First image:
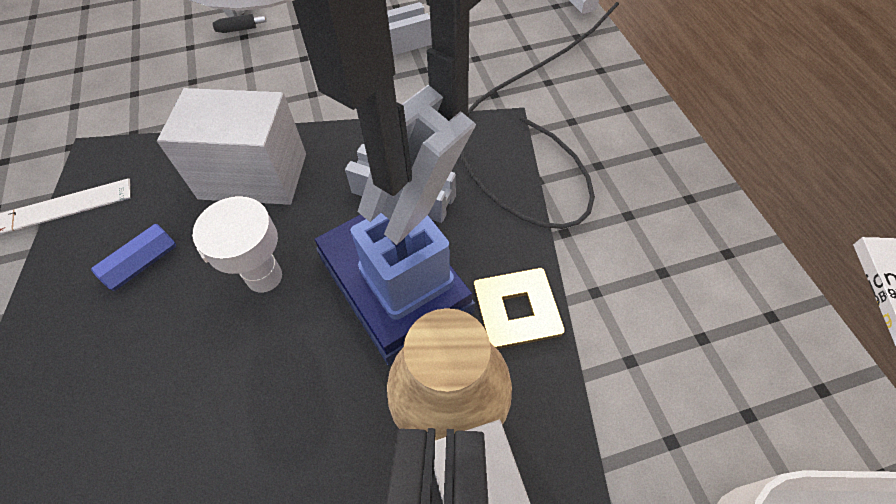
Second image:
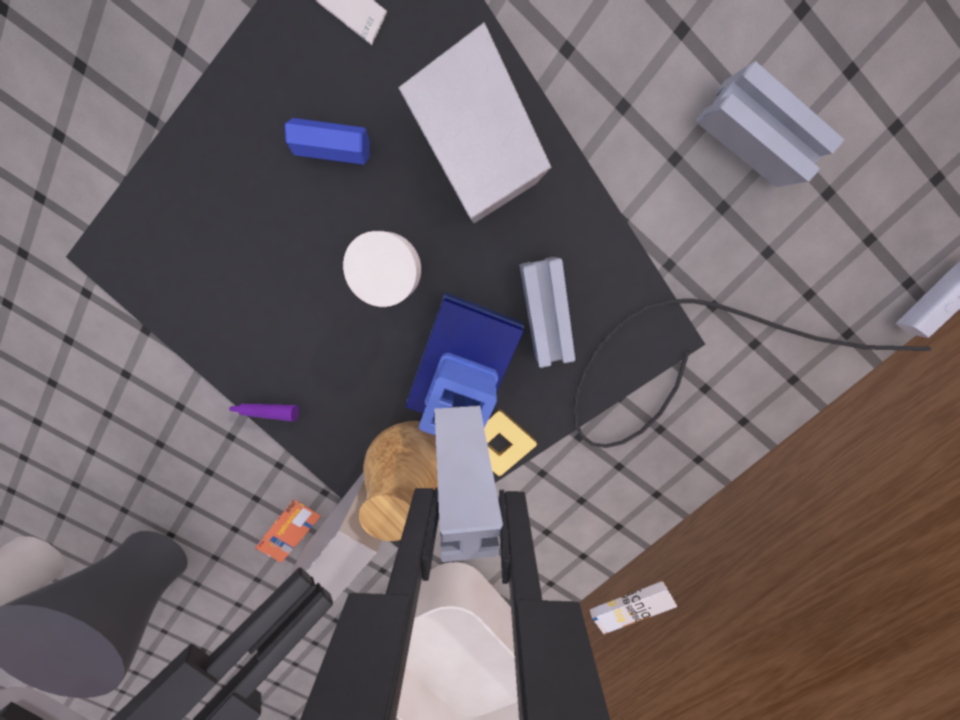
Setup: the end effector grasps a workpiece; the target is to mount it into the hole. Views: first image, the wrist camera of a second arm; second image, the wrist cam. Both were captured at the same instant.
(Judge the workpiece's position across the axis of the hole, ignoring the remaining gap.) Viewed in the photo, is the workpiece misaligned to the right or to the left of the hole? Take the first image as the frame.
Left
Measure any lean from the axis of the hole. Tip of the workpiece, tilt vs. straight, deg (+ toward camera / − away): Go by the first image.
-7°
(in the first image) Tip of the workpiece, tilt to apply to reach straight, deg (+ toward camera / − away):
7°
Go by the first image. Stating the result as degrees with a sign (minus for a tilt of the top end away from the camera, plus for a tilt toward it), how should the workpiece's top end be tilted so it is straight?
-7°
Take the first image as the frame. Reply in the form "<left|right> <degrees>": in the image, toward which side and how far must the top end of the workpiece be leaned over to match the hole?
left 18
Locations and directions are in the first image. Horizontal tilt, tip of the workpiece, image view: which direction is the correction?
Right
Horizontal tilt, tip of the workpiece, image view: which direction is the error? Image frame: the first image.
Left
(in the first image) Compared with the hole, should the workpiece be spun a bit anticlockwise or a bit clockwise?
clockwise
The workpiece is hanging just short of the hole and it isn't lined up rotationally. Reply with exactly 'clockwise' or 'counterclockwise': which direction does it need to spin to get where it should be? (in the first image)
clockwise
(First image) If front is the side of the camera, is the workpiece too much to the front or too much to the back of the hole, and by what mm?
Too much to the back, 2.9 mm.
